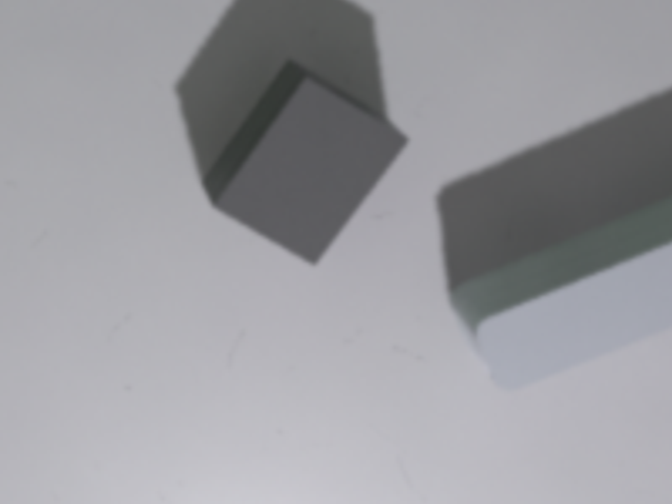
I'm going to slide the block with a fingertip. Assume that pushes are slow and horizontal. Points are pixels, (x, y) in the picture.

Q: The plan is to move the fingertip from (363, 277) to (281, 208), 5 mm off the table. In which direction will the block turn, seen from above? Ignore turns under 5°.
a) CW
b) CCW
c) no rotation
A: a
